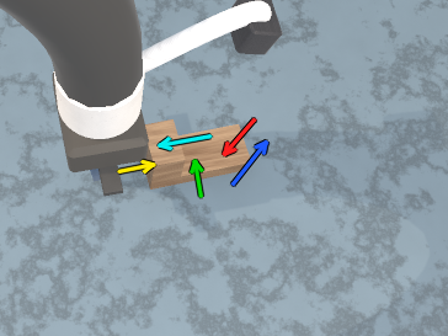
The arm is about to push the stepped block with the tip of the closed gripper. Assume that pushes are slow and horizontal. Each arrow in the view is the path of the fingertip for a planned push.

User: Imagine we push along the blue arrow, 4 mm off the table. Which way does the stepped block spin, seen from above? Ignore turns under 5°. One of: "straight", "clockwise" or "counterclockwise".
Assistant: counterclockwise
